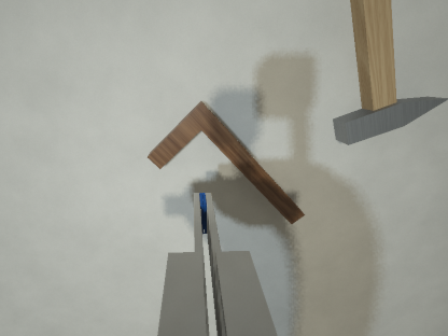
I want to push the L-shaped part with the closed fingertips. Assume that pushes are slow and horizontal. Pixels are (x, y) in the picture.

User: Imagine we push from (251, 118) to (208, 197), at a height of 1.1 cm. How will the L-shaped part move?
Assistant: It slides, and turns counterclockwise by about 35° (seen from above).
